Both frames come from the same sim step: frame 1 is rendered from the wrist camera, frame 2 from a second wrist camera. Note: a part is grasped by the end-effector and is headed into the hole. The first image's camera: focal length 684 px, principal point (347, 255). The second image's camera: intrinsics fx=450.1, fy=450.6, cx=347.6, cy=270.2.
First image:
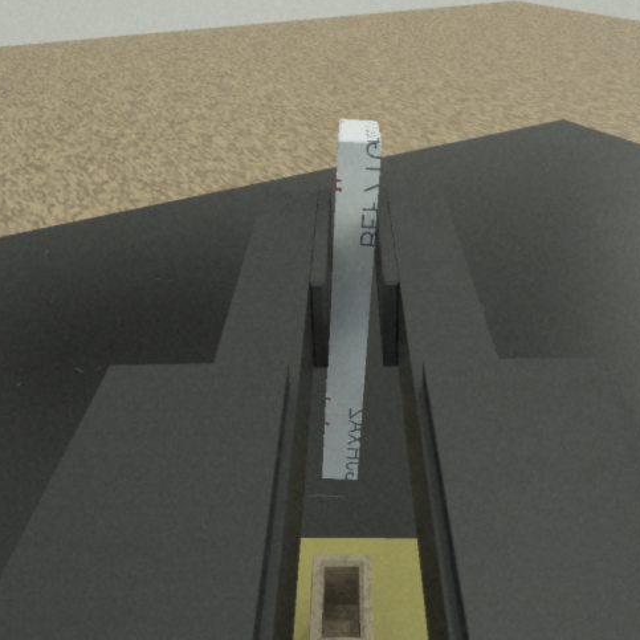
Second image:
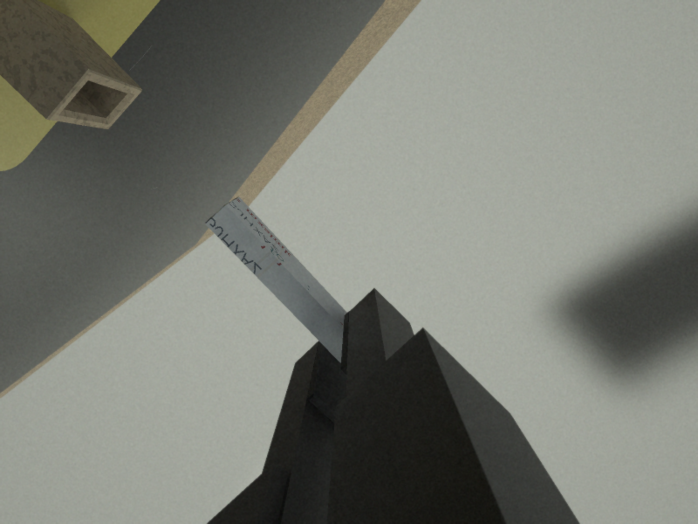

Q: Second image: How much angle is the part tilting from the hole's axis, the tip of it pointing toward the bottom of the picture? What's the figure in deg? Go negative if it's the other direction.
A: -1

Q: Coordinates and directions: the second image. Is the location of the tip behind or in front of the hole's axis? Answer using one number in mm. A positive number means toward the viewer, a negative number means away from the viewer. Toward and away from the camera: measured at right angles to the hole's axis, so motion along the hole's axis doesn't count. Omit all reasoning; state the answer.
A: -9.7

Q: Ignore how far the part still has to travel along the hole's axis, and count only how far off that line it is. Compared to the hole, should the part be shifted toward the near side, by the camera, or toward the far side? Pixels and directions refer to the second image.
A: Toward the near side, 9.7 mm.

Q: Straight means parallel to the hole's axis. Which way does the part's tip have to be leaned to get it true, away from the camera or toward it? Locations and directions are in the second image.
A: Away

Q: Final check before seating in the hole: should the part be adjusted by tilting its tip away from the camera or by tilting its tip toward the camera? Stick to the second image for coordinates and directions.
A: It should be adjusted by tilting its tip 5° away from the camera.

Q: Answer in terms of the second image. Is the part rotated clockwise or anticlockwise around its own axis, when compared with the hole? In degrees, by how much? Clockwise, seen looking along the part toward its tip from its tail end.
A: 0°

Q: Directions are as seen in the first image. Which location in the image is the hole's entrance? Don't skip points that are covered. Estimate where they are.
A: (341, 597)

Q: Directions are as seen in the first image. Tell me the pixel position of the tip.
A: (339, 453)

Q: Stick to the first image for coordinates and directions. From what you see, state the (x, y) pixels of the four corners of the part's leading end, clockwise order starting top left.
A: (324, 429), (355, 430), (356, 480), (322, 479)

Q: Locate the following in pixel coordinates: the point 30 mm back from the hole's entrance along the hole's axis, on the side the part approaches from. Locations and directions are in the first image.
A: (341, 511)

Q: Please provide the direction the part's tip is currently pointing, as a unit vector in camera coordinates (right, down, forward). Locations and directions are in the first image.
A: [-0.05, 0.92, 0.39]

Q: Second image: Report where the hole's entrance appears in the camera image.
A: (100, 103)

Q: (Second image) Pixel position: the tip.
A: (222, 208)

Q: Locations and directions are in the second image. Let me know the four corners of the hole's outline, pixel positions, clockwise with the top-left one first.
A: (89, 83), (130, 96), (109, 121), (64, 112)

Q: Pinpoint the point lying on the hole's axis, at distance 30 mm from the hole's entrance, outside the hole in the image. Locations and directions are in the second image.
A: (187, 191)

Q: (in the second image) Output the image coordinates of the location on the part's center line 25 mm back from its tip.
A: (282, 271)

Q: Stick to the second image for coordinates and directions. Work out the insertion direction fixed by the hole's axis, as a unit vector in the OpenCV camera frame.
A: [-0.69, -0.71, -0.14]

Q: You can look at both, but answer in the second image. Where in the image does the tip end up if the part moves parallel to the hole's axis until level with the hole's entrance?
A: (121, 108)

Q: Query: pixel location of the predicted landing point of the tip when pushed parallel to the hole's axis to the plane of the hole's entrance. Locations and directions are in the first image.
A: (339, 562)

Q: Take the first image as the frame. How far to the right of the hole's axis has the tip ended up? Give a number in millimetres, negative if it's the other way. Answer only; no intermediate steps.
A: -0.3
